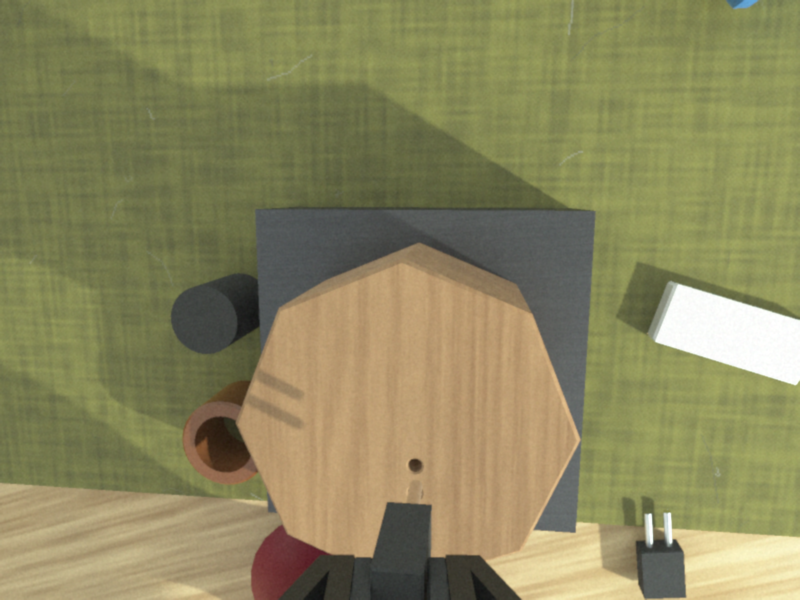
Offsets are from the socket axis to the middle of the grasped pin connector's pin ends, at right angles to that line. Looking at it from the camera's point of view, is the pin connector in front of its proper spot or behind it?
front

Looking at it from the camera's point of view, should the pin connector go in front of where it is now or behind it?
behind

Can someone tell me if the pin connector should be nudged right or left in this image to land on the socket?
It should be nudged left.

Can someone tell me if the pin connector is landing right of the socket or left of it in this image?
It's landing right of it.
